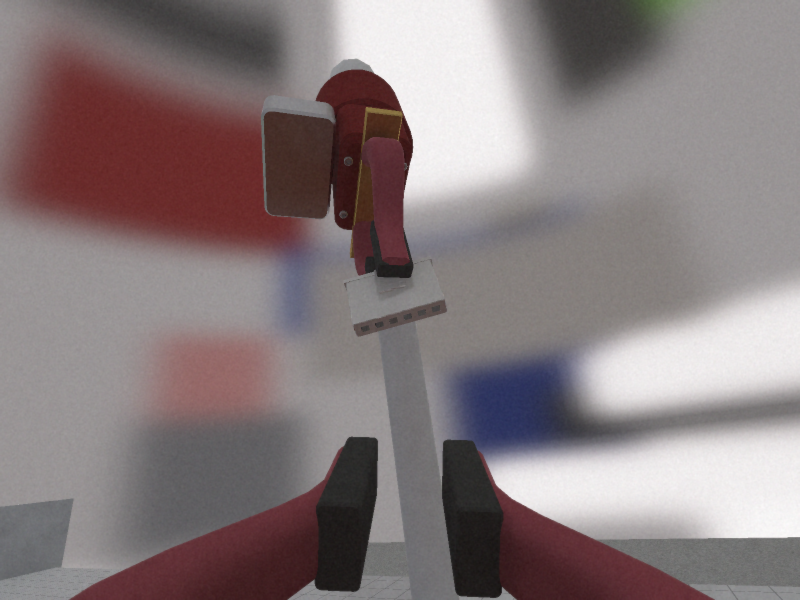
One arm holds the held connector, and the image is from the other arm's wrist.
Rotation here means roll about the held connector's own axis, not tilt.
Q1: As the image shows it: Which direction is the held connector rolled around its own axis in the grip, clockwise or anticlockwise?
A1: anticlockwise
